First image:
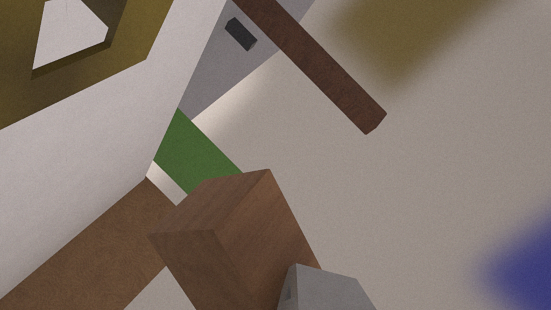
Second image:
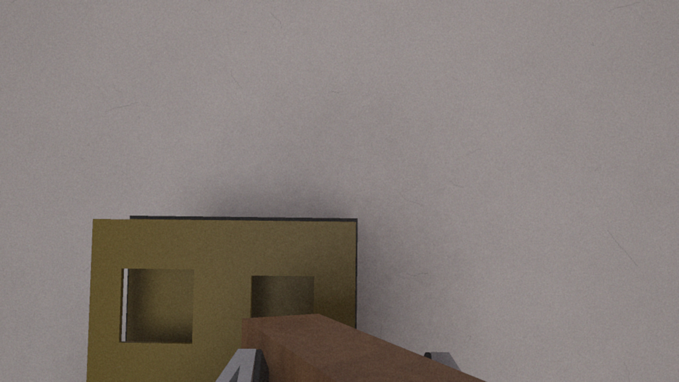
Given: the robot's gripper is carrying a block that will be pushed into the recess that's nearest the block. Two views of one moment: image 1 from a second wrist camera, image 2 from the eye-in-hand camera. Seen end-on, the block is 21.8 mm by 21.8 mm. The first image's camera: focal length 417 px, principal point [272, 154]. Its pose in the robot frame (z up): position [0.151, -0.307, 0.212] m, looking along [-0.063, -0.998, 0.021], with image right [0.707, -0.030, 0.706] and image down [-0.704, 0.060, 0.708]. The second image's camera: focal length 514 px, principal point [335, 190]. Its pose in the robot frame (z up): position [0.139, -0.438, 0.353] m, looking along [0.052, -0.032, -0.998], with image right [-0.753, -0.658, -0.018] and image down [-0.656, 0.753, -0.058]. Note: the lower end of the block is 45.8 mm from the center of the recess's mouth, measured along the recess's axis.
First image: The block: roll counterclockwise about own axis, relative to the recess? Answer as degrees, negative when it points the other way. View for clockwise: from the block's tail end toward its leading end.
0

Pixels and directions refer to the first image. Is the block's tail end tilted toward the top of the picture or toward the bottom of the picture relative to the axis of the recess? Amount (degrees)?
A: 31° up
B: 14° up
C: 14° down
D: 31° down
C

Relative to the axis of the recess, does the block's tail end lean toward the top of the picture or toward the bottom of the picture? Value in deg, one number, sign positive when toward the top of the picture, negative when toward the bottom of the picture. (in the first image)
-14

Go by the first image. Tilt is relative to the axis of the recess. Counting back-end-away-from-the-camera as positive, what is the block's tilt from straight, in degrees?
21 degrees

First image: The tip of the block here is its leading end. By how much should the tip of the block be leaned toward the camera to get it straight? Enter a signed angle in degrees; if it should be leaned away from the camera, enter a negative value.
-21°

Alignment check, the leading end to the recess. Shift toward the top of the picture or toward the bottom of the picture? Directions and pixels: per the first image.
up

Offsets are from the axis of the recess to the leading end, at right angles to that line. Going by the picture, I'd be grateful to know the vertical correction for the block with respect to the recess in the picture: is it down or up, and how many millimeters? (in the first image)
Up, 7.4 mm
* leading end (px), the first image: [207, 200]
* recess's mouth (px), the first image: [83, 28]
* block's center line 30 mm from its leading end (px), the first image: [266, 299]
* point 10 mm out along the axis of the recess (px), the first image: [116, 61]
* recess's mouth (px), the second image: [282, 307]
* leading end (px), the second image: [280, 356]
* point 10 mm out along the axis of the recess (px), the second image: [278, 312]
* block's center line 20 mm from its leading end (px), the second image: [306, 375]
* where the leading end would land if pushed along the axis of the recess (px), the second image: [296, 323]
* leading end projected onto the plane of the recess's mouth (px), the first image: [58, 52]
